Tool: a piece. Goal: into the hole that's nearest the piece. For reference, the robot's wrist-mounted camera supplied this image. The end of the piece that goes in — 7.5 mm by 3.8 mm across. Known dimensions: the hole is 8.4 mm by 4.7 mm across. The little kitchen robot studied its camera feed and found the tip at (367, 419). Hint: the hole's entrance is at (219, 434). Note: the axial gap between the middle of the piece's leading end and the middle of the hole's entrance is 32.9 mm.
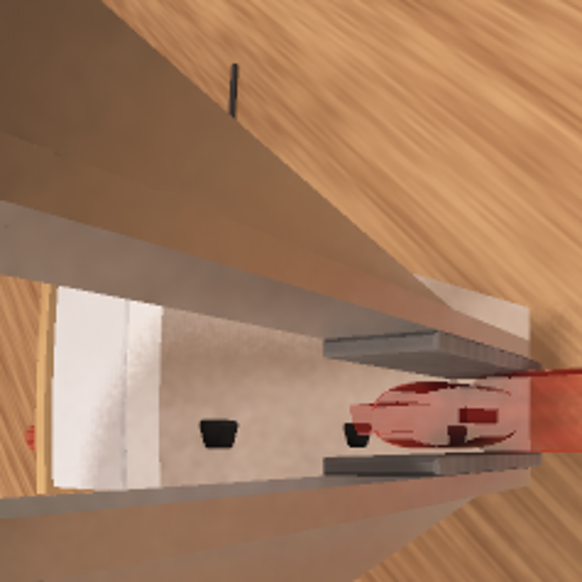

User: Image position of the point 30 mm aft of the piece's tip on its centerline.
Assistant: (560, 411)
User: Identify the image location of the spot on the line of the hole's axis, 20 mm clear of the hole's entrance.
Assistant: (301, 432)
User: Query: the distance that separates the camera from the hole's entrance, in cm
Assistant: 13.1 cm
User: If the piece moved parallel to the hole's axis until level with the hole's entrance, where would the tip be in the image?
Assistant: (219, 425)
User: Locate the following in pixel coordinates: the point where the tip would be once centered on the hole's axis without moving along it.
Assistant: (367, 430)
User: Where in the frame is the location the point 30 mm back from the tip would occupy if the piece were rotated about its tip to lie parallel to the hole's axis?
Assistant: (564, 412)
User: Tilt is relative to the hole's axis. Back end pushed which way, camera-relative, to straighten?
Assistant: Away from the camera.
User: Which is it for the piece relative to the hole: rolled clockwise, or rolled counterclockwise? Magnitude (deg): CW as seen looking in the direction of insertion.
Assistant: 0°
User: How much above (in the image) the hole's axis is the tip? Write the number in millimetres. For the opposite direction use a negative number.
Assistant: 1.4
